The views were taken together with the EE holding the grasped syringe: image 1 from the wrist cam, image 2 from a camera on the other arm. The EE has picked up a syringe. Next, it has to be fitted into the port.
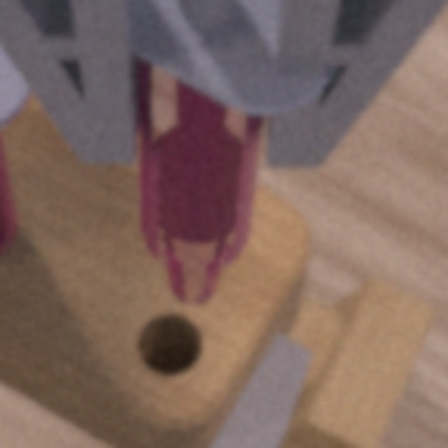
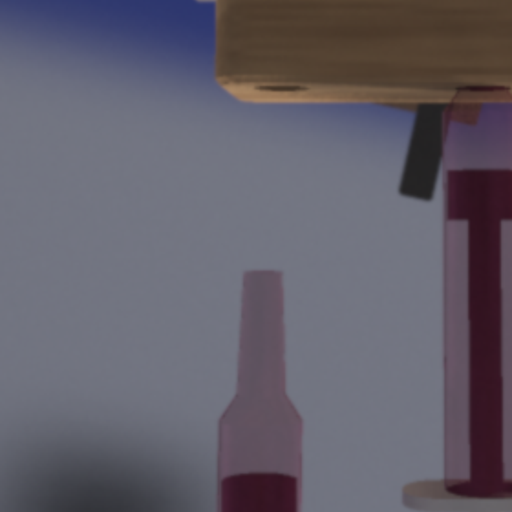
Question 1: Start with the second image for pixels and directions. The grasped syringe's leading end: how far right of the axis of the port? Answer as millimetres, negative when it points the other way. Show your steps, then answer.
Tip at (263, 271), port at (281, 88)
Gap along the axis ≈ 22.1 mm
Pushed straight in, it lands at (265, 89)
Its miss has a component of 16.2 px left
Scale that way ≈ 8.22 px/mm
Offset = 16.2 / 8.22 = 2.0 mm
Answer: -2.0

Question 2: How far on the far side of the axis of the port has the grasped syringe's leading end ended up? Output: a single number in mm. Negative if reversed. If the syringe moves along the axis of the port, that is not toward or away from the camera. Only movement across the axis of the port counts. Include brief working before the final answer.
The second image: tip at (263, 271), port at (281, 88)
The first image: tip at (193, 282), port at (170, 344)
Let g be the gap along the axis, d the offset away from the second image's camera, and s the offset to the right in the second image
s ≈ -2.0 mm
In the second image it looks 22.1 mm out along the axis: 1.0 g + 0.1 d = 22.1
In the first image it looks 6.0 mm out along the axis: 0.28 g + 0.77 d + 0.57 s = 6.0
Solving: g = 22.0 mm, d = 1.3 mm
Answer: 1.3

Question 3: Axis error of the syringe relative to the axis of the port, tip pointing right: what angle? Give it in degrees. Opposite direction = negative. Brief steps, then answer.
Tip at (263, 271)
20 mm back along its center line: (260, 442)
If it were straight, that would be at (261, 442)
The difference has a component of 0.9 px left
At about 8.48 px/mm, that's 0.9 / 8.48 = 0.1 mm
Its back end leans asin(0.1 / 20) = 0° that way
Answer: 0
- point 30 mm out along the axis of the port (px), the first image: (169, 253)
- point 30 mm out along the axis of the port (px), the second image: (279, 339)
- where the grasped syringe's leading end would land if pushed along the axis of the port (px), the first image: (191, 347)

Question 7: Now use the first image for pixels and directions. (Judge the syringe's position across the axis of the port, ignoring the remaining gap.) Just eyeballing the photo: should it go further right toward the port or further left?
It should go further left.

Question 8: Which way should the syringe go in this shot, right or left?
It should go left.
